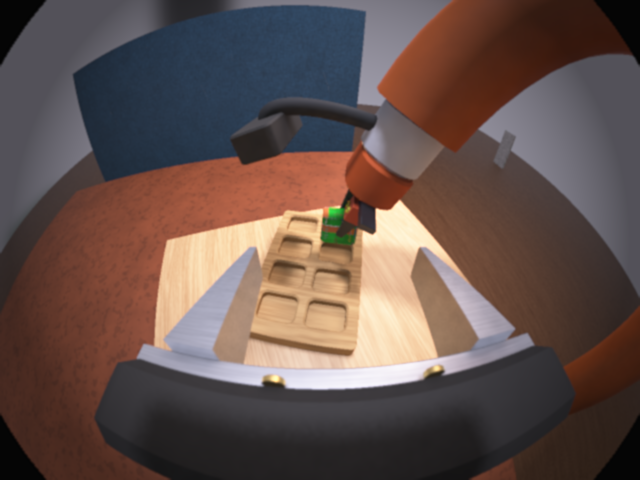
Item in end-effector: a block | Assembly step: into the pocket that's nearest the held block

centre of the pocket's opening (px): (335, 251)
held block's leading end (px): (337, 236)
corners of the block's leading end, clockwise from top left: (321, 229), (352, 232), (354, 245), (320, 241)
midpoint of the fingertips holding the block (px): (340, 222)
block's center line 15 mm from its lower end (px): (339, 224)
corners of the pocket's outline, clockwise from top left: (321, 240), (352, 244), (351, 263), (318, 258)
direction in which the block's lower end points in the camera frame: [-0.09, 0.85, 0.52]
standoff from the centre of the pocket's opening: 27.0 mm
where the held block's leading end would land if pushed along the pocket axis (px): (335, 253)
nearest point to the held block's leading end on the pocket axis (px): (338, 235)
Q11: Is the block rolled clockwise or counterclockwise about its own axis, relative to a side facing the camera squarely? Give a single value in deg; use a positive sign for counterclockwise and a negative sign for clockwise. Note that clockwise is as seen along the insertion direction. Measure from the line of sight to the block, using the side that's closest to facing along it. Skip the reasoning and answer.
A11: 4.9
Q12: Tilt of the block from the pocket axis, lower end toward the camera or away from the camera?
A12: toward
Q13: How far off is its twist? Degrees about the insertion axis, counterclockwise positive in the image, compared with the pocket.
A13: +4.6
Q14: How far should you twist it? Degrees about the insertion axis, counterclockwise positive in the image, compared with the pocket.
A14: -4.6
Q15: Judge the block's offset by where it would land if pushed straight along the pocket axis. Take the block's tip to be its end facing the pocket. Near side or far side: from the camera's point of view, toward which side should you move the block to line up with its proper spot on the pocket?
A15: Far side
